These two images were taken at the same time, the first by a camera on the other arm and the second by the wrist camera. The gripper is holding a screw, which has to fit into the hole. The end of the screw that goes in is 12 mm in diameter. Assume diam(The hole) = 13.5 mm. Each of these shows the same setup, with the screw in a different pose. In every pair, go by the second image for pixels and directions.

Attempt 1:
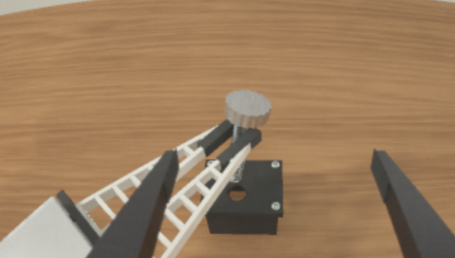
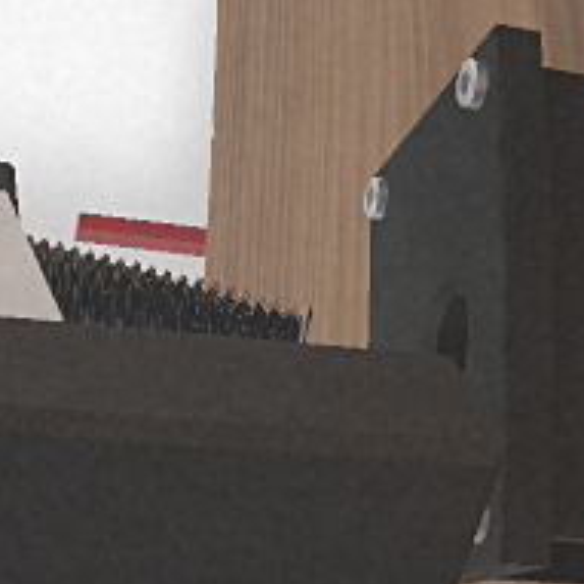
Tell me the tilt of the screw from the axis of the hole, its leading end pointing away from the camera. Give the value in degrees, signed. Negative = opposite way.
-13

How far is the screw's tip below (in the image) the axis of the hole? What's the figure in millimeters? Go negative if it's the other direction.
2.6

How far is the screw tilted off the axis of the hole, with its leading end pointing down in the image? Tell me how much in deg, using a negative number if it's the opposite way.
8

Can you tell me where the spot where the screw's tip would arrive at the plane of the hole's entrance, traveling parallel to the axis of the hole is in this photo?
[438, 370]

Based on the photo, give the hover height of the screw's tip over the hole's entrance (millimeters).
17.3 mm

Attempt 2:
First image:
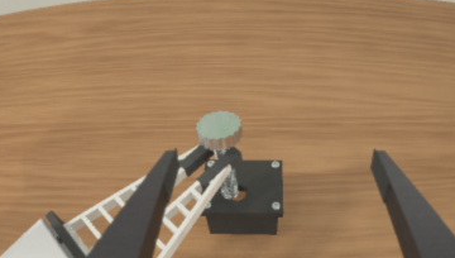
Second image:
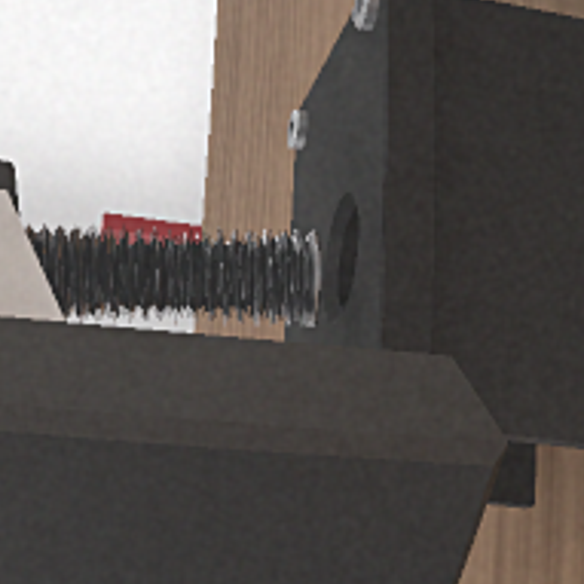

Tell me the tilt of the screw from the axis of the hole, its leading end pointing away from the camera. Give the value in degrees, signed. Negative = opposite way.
-7

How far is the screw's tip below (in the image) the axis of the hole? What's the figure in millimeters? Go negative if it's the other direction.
2.9

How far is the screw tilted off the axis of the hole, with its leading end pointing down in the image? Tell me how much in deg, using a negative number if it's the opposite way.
-6

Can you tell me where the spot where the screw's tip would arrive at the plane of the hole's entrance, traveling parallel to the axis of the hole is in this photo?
[348, 283]

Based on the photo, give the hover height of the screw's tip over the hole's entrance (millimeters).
4.0 mm
